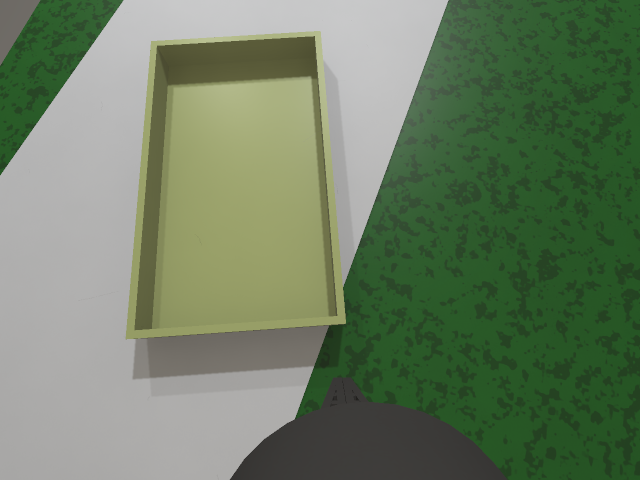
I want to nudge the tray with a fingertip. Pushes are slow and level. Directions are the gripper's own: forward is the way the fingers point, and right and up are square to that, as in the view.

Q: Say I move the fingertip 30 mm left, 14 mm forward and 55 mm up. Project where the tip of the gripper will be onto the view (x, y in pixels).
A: [286, 272]

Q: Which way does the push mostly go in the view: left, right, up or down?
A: up

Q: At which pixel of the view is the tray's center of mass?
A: [242, 176]

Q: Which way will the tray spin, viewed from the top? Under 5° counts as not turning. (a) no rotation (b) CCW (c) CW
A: a
